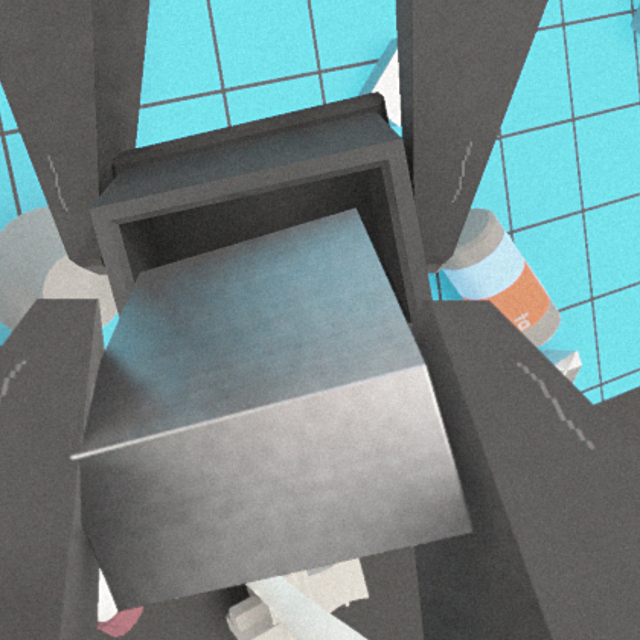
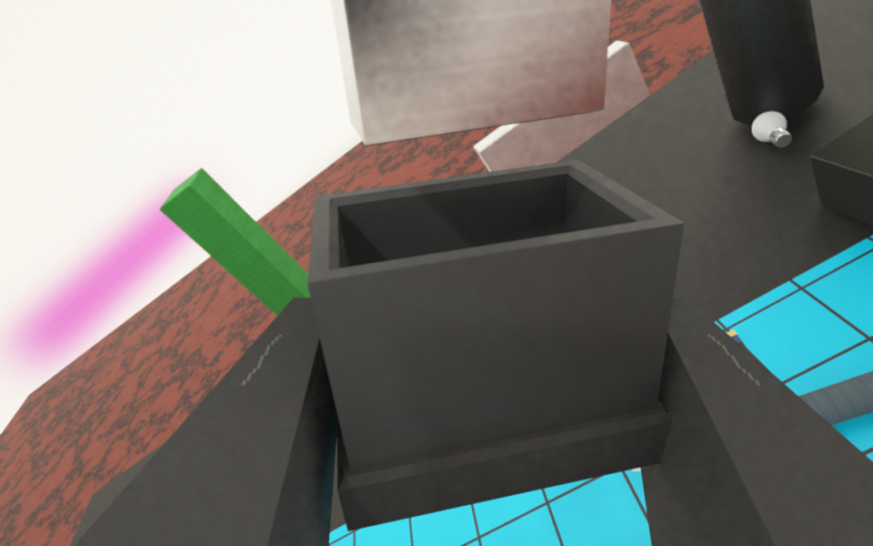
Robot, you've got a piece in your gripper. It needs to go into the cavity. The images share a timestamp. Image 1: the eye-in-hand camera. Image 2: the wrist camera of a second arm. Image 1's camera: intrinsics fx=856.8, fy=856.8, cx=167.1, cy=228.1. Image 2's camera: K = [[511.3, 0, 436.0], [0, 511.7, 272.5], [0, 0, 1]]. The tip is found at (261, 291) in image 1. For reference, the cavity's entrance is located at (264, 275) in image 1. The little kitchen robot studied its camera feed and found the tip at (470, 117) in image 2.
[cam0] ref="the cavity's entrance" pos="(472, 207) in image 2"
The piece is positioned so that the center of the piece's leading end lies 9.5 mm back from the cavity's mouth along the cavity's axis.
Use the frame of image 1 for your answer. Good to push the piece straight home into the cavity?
Not yet. Twist the piece 5 degrees clockwise, as seen from its tail end. Then slide it straight in.
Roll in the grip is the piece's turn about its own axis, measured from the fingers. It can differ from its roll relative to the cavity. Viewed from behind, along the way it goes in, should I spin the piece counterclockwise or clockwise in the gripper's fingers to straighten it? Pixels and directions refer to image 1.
clockwise
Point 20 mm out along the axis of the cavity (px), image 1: (265, 349)
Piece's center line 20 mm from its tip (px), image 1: (261, 381)
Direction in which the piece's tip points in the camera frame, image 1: [0.11, -0.26, 0.96]
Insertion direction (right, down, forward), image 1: [0.11, -0.26, 0.96]
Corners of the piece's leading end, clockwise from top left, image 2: (350, 123), (549, 95), (604, 111), (365, 146)
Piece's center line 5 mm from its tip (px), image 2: (467, 59)
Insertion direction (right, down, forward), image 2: [0.09, 0.88, 0.47]
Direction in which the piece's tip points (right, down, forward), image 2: [0.09, 0.88, 0.46]
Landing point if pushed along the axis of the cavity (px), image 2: (475, 212)
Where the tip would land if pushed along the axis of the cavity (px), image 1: (262, 262)
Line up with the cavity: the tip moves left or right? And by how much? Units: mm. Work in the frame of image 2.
0.3 mm left
